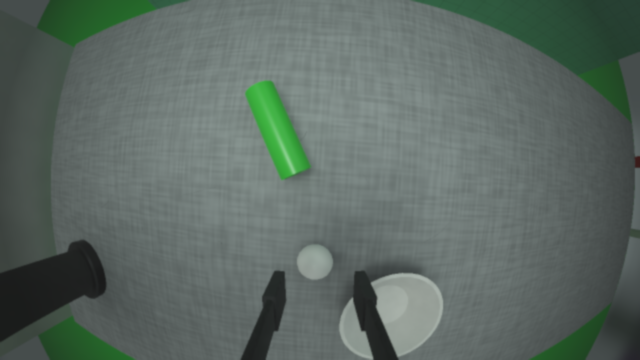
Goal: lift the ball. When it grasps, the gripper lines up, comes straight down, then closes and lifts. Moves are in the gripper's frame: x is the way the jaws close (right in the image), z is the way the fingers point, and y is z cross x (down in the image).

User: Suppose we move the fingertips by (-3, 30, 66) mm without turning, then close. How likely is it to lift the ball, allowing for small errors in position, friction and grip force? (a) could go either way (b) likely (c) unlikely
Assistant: c

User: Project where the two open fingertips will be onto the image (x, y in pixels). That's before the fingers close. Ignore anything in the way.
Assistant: (293, 283) and (339, 283)

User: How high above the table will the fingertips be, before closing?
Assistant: 17 mm

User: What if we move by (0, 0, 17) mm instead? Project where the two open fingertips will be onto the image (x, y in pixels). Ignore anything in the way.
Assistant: (289, 275) and (350, 275)

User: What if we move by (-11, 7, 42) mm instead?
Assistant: (279, 270) and (332, 271)

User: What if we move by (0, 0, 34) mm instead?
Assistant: (291, 266) and (347, 266)

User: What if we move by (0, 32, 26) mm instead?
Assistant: (292, 307) and (347, 307)
